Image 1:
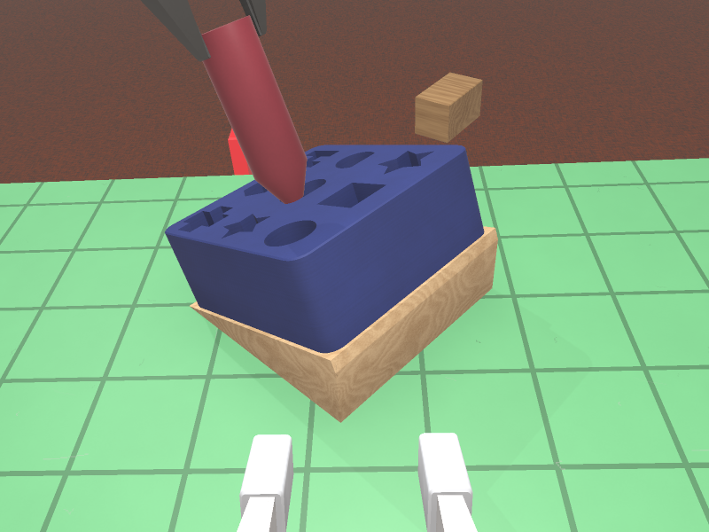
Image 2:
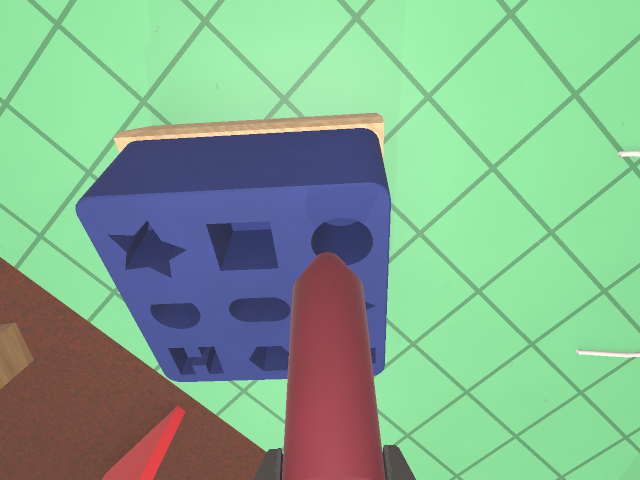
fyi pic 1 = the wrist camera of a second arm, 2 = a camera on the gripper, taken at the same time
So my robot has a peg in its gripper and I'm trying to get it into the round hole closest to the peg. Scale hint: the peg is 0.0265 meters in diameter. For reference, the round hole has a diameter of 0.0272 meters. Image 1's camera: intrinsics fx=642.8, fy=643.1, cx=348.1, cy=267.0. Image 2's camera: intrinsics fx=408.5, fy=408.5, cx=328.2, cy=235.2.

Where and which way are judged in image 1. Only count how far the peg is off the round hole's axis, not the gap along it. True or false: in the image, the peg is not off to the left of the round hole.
True
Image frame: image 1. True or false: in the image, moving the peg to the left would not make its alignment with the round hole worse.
True
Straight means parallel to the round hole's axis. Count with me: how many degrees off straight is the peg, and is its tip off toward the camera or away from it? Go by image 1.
2 degrees, toward the camera.
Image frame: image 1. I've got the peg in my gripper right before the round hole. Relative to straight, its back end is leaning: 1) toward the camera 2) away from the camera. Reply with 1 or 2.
2
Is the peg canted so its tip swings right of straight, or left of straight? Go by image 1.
Right
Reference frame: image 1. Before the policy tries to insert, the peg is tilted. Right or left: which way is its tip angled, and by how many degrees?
Right, 3 degrees
